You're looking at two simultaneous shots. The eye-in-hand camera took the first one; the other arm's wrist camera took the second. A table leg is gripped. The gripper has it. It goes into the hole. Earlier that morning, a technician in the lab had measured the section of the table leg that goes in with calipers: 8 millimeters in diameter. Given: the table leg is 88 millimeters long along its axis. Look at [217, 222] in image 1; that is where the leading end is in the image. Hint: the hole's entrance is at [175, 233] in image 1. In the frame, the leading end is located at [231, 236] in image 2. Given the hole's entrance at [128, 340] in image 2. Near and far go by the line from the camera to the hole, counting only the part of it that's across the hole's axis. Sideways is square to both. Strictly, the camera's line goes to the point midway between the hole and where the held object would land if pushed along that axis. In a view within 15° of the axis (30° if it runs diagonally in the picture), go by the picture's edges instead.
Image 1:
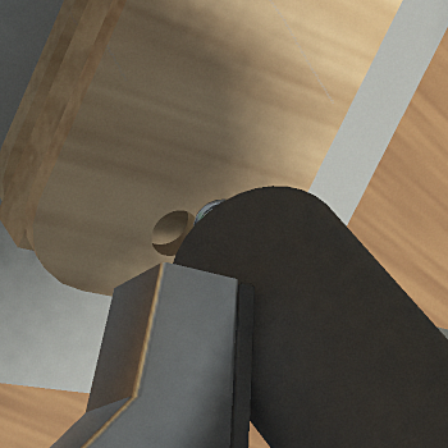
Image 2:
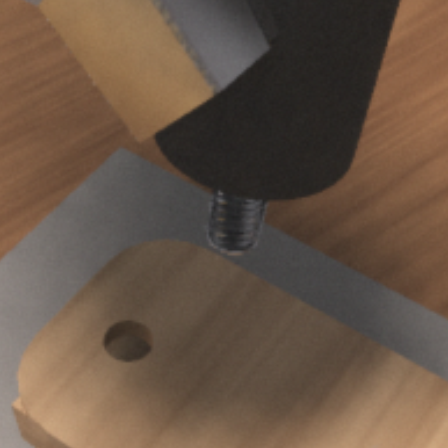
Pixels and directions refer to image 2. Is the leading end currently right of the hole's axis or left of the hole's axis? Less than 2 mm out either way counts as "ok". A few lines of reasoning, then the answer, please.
Leading end at [231, 236], hole at [128, 340]
Gap along the axis ≈ 23.8 mm
Pushed straight in, it lands at [216, 335]
Its miss has a component of 87.8 px right
Scale that way ≈ 5.68 px/mm
Offset = 87.8 / 5.68 = 15.5 mm
=> right

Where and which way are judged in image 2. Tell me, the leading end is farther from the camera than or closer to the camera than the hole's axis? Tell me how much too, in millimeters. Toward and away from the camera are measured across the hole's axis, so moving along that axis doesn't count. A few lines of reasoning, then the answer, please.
Image 2: leading end at [231, 236], hole at [128, 340]
Image 1: leading end at [217, 222], hole at [175, 233]
Let g be the gap along the axis, d the offset away from image 2's camera, and s the offset to the right in image 2
s ≈ 15.5 mm
In image 2 it looks 14.5 mm out along the axis: 0.59 g + 0.8 d - 0.08 s = 14.5
In image 1 it looks 2.9 mm out along the axis: 0.61 g - 0.39 d - 0.69 s = 2.9
Solving: g = 23.7 mm, d = 2.2 mm
=> farther, 2.2 mm

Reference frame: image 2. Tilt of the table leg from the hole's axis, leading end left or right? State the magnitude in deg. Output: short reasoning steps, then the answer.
Leading end at [231, 236]
20 mm back along its center line: [259, 107]
If it were straight, that would be at [249, 116]
The difference has a component of 9.8 px right
At about 8.22 px/mm, that's 9.8 / 8.22 = 1.2 mm
Its tail end leans asin(1.2 / 20) = 3° that way, so its leading end points left
=> left, 3°

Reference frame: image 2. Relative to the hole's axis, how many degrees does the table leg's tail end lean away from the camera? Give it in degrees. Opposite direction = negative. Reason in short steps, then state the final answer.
If it were straight, the table leg would be seen about 44° from end-on
It's seen about 50° from end-on
Its tail end leans 50 - 44 = 6° farther from the camera, so its leading end points closer to the camera
=> 6
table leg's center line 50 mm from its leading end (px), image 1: [378, 416]
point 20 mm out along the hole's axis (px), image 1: [226, 290]
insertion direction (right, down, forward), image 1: [-0.52, -0.42, 0.75]
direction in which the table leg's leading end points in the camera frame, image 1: [-0.43, -0.39, 0.81]
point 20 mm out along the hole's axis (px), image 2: [125, 261]
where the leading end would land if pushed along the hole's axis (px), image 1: [153, 157]

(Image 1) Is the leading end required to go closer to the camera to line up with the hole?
no
